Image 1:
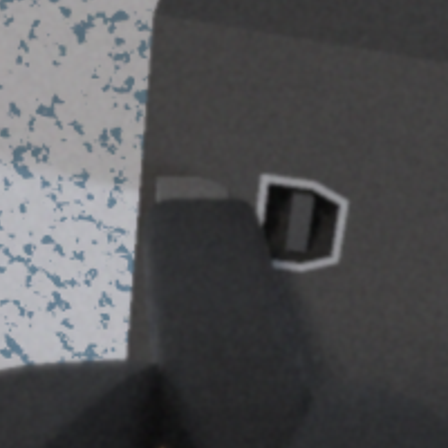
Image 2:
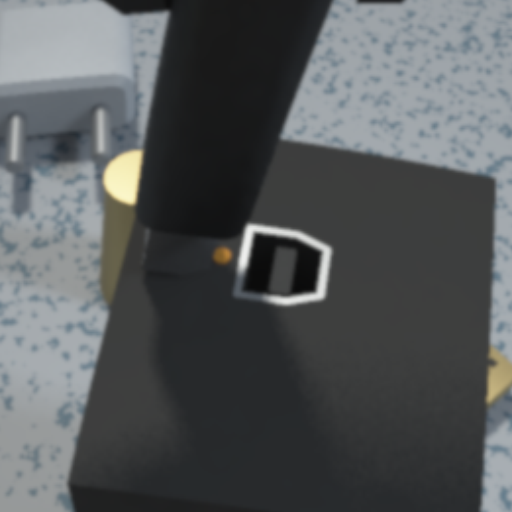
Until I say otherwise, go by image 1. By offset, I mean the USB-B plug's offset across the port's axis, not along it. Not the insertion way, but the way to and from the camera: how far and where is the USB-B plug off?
1 mm too close to the camera
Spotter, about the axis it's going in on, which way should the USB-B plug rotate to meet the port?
Clockwise
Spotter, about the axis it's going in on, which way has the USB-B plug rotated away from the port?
Counterclockwise
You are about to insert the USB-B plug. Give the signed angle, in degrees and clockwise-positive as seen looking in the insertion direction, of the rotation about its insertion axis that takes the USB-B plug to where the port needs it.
+6°
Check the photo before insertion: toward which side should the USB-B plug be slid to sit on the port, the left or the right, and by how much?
The right, 12 mm
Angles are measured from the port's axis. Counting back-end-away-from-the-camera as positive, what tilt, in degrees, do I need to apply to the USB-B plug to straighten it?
-5 degrees
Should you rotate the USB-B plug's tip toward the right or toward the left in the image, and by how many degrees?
Toward the right, 8°
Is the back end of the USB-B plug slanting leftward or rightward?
It slants rightward.
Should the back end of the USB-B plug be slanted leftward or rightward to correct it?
It should be slanted leftward.
